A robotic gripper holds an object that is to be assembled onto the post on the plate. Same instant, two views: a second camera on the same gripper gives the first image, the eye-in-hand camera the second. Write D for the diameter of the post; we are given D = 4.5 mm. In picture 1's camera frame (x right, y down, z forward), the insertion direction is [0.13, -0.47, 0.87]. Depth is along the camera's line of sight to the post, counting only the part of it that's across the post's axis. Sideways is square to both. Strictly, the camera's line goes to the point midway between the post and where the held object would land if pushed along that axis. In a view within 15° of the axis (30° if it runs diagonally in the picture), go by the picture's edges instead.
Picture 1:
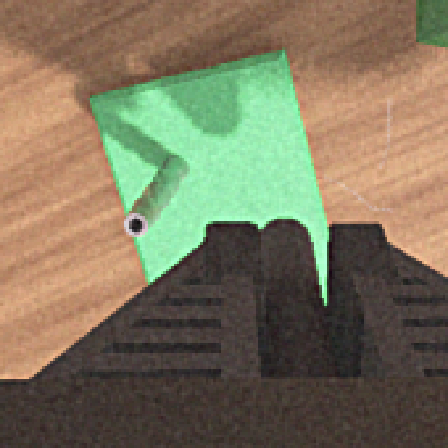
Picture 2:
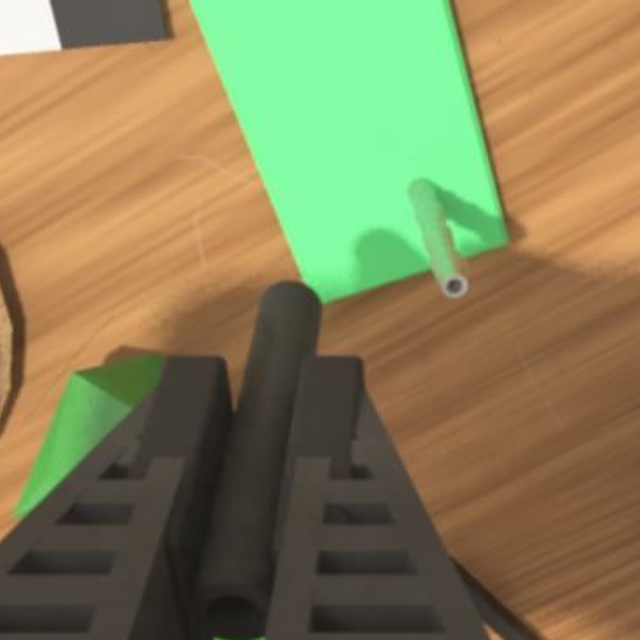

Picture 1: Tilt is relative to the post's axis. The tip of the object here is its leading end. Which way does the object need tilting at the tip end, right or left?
Right
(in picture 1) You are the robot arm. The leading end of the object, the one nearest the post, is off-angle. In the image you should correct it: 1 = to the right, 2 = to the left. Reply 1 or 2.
1
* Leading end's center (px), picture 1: (283, 243)
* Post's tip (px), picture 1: (136, 225)
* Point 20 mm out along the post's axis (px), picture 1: (99, 276)
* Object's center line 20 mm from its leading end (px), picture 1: (290, 299)
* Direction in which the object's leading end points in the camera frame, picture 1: [-0.03, -0.47, 0.88]
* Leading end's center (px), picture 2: (291, 306)
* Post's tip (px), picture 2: (454, 286)
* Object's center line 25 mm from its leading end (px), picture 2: (268, 428)
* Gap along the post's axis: 2.5 mm
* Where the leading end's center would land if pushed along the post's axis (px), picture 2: (290, 296)
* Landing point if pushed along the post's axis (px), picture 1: (285, 237)
